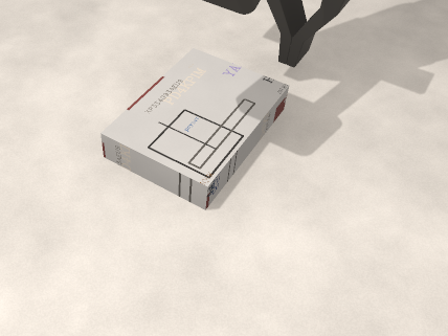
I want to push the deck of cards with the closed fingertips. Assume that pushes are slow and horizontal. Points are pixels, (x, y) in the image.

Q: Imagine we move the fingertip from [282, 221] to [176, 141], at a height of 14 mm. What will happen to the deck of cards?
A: It slides, and turns clockwise by about 20° (seen from above).
